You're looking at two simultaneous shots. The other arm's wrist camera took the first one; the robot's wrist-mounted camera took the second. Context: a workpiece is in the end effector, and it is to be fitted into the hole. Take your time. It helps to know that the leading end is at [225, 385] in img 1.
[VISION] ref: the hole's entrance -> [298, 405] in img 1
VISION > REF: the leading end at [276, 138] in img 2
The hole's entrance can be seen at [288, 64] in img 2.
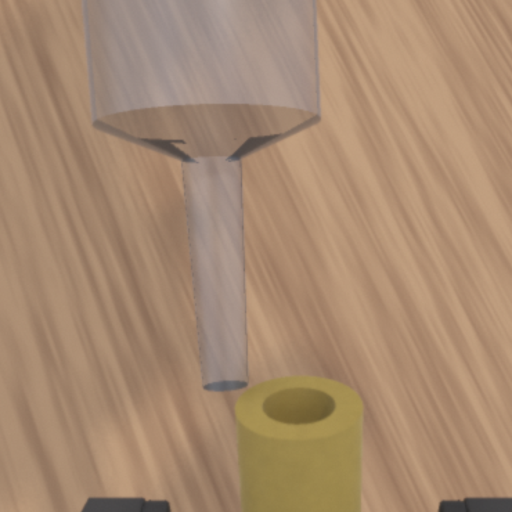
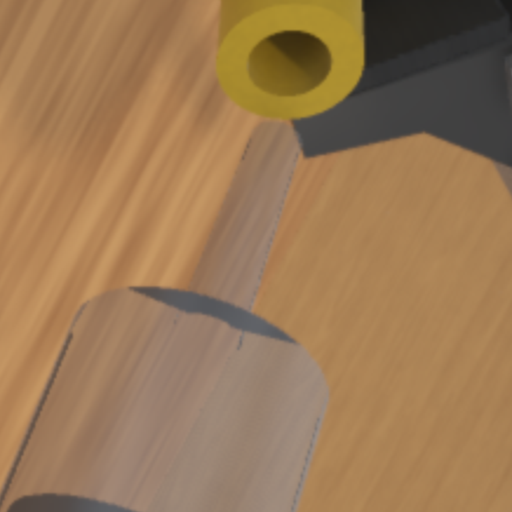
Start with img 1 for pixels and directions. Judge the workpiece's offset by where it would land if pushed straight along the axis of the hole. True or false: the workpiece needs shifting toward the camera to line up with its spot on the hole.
True
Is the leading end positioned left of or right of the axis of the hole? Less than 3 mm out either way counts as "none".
left
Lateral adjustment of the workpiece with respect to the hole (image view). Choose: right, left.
Right
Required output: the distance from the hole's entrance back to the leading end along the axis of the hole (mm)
1
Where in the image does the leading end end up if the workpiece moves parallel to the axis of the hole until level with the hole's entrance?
[226, 392]
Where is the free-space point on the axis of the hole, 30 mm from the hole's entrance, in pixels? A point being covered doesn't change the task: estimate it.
[290, 38]
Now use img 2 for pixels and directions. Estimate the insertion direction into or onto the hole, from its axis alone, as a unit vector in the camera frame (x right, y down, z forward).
[0.17, -0.78, 0.60]
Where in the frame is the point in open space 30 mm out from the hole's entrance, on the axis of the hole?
[285, 367]
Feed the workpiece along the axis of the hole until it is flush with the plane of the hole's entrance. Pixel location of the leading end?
[276, 133]
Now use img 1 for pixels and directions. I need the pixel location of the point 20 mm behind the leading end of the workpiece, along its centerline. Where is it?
[211, 163]
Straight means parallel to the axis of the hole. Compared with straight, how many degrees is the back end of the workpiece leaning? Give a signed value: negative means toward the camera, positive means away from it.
+15°
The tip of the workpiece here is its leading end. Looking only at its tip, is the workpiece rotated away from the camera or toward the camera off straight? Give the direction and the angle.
Toward the camera, 15°
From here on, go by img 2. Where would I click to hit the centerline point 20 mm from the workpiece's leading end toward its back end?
[208, 331]
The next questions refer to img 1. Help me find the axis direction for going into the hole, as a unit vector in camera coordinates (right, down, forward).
[0.02, 0.92, 0.38]
